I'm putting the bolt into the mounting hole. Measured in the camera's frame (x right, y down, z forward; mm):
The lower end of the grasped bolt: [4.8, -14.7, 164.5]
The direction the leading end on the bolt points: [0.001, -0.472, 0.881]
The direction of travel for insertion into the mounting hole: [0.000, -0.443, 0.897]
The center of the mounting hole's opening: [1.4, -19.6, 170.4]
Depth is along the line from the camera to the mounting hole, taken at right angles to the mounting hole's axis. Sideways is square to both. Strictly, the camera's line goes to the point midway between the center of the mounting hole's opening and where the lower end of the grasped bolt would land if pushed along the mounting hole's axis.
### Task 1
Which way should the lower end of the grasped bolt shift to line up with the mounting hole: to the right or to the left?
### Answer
left
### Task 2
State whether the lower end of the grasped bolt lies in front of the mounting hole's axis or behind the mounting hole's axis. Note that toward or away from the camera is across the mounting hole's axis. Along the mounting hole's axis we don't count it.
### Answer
behind
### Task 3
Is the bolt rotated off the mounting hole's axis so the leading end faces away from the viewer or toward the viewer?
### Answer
toward
